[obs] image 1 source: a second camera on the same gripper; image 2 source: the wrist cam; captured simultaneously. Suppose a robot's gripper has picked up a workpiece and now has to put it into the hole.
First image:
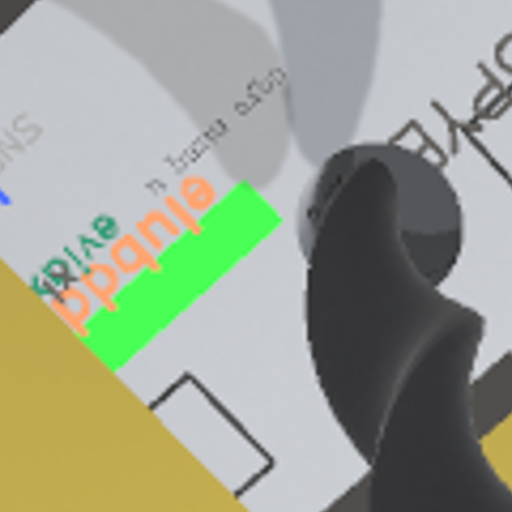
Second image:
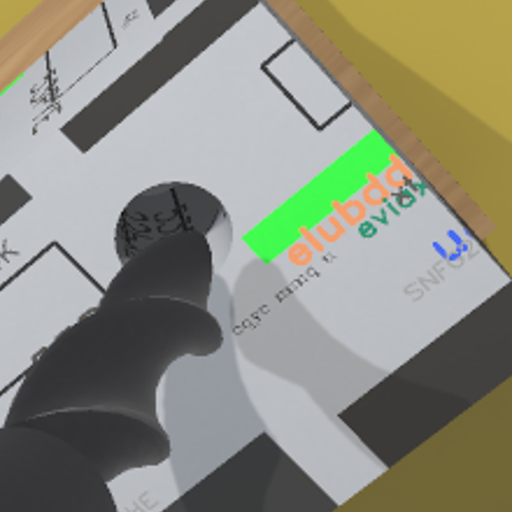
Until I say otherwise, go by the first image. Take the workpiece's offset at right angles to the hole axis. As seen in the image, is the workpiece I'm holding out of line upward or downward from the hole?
upward
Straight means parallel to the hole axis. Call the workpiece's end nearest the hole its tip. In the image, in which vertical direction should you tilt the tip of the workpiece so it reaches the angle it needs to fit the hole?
Down
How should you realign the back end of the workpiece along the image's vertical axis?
Tilt it up
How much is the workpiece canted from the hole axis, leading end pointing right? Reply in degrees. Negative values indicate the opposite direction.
-16.0
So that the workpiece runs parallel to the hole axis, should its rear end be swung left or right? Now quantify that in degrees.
16.0° left
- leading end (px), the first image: (360, 232)
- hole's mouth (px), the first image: (379, 225)
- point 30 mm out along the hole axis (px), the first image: (313, 316)
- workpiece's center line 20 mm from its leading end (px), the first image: (402, 351)
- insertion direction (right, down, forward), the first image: [0.00, -0.29, 0.96]
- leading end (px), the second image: (184, 285)
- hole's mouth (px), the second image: (173, 237)
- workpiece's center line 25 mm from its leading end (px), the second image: (140, 350)
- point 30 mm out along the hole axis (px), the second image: (215, 374)
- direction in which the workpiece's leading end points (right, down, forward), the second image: [0.28, -0.06, 0.96]
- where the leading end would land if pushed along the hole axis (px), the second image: (173, 248)
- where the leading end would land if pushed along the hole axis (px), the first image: (378, 208)
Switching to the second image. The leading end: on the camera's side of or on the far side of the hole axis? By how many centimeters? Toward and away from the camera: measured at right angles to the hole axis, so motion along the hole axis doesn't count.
0.13 cm to the far side
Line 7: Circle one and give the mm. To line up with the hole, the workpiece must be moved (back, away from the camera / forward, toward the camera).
Forward, toward the camera, 1.3 mm
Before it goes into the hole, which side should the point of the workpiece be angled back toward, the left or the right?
It should be angled back toward the left.
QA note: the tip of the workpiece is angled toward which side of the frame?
Right
